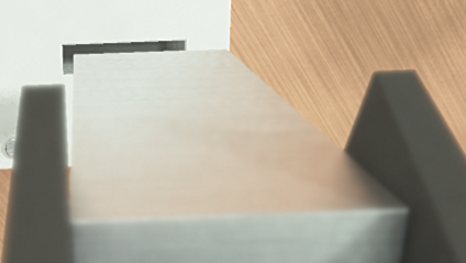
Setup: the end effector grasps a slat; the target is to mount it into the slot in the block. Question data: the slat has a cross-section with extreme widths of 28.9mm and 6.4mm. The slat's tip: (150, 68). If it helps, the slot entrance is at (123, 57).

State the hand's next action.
Swing the slat's tail end 3.0° toward the top of the picture, pivoting on its tip. Move the slat 1.9 mm to the left and 2.4 mm toward the bottom of the picture. Then slide it straight in.
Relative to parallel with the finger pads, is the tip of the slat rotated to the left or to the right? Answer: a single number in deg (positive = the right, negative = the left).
+1.3
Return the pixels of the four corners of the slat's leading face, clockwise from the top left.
(73, 54), (226, 48), (225, 82), (75, 88)
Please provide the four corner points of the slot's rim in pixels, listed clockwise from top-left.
(61, 45), (185, 40), (185, 69), (63, 74)
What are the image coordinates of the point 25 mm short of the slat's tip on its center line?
(164, 98)
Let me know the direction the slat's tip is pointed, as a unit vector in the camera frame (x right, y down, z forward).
[0.00, -0.39, 0.92]
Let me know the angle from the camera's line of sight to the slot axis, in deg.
8.3
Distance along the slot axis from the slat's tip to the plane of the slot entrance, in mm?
Unclear from nearly end-on: about 26 to 46 mm. A side view would settle it.
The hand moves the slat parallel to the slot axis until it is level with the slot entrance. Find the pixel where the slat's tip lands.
(131, 47)
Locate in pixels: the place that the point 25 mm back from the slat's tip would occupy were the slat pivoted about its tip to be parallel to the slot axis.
(168, 89)
